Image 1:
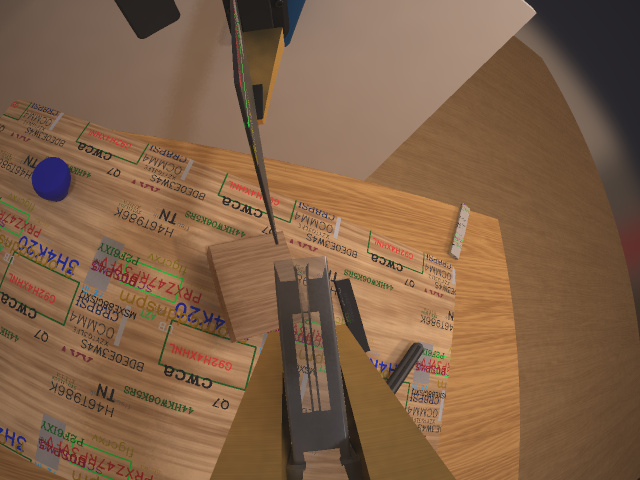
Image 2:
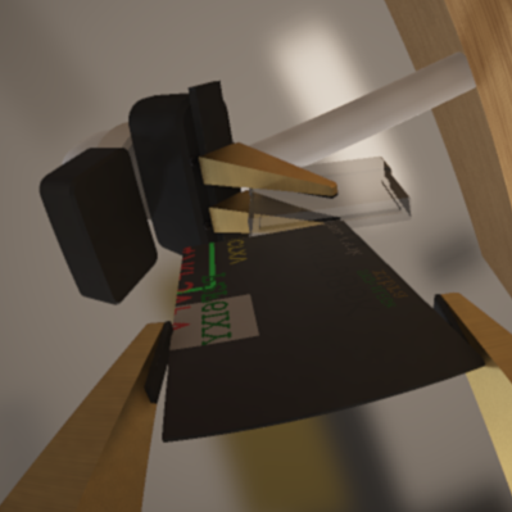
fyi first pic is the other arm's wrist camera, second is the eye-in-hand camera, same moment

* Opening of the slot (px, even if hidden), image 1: (303, 294)
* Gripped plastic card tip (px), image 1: (261, 185)
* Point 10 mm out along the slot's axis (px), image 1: (300, 259)
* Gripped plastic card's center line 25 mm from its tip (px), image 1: (251, 116)
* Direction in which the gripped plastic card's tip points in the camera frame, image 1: [0.22, 0.84, -0.49]
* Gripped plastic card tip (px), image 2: (264, 235)
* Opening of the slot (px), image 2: (331, 219)
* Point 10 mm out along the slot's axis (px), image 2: (334, 231)
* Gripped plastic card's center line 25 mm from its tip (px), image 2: (275, 263)
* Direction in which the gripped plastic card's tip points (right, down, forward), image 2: [-0.21, -0.25, 0.94]
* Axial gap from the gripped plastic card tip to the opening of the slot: 20.1 mm
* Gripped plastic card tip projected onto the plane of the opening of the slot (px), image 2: (265, 211)
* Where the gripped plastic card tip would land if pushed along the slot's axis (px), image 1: (266, 273)

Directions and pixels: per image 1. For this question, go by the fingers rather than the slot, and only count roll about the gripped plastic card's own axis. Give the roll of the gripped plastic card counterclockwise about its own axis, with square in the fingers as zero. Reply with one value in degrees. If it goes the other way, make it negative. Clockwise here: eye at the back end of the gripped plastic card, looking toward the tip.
1

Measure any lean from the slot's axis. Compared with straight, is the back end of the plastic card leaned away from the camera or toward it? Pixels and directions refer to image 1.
Away from the camera

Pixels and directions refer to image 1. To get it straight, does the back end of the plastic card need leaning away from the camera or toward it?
Toward the camera

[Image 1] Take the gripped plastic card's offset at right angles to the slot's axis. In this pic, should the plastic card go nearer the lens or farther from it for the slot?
Farther

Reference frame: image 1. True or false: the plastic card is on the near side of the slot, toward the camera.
True

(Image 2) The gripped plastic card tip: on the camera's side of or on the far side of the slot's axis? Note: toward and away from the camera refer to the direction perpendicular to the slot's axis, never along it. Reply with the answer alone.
Camera's side

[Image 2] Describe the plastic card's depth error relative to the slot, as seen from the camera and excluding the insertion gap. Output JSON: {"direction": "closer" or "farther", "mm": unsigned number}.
{"direction": "closer", "mm": 6.8}
